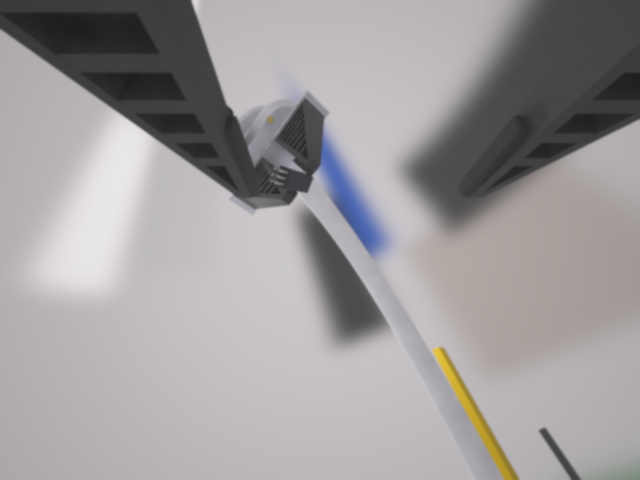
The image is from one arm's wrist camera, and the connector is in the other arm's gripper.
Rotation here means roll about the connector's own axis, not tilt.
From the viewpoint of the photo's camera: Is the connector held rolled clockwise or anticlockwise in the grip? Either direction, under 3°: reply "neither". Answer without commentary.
Anticlockwise

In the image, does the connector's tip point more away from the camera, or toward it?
Toward

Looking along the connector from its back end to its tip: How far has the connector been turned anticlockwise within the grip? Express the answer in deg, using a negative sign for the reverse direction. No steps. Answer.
-16

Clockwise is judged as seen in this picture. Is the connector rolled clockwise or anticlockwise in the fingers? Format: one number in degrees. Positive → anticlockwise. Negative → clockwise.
+16
